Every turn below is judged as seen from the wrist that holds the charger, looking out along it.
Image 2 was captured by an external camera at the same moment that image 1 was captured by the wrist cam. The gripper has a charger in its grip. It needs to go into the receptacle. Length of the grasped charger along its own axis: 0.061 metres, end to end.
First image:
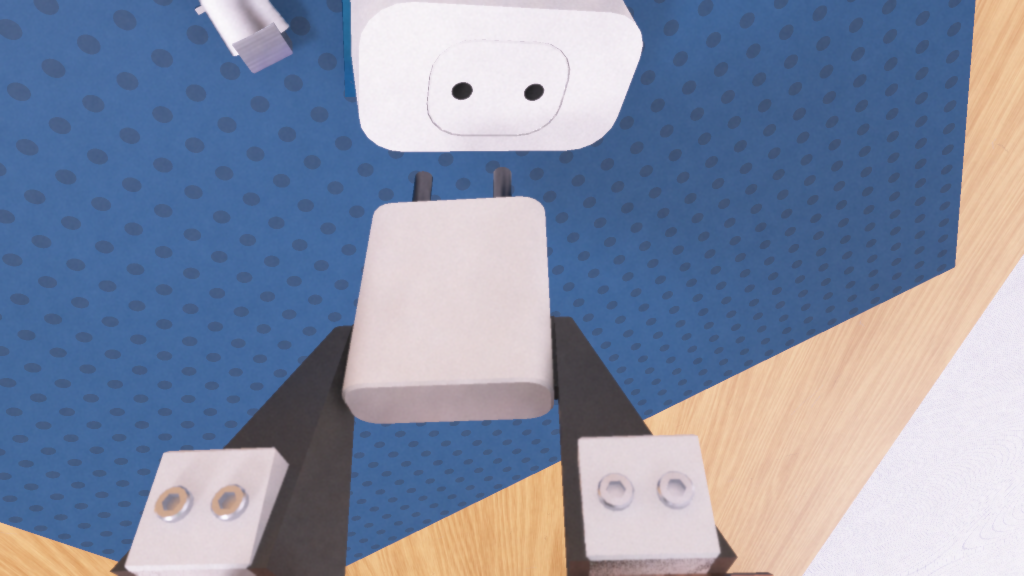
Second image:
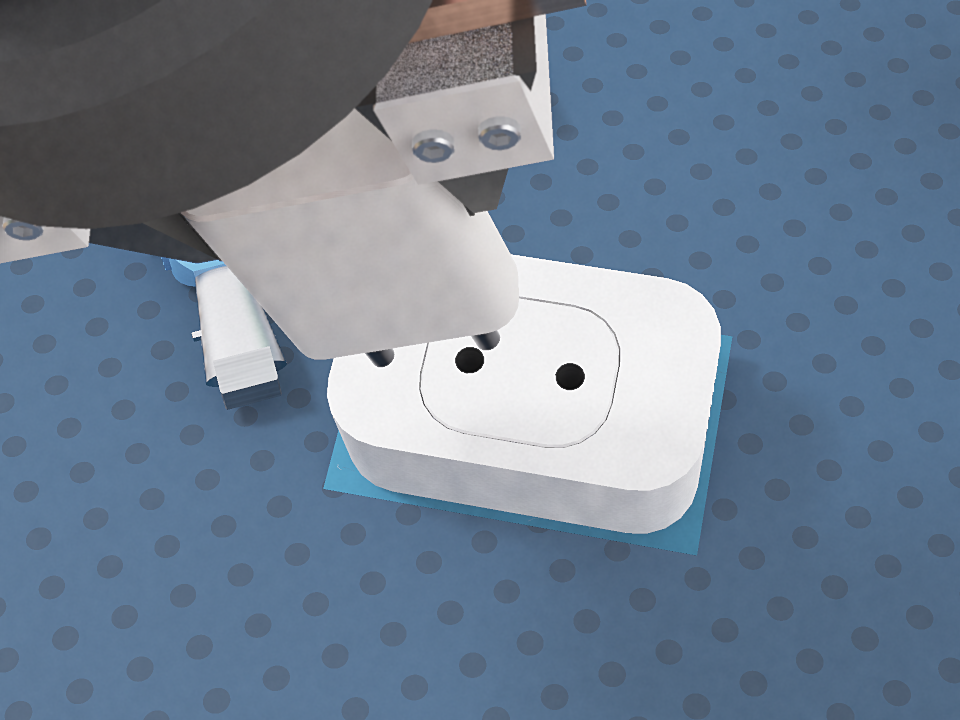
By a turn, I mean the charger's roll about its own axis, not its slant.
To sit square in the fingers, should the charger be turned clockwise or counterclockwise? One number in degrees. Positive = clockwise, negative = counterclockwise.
0
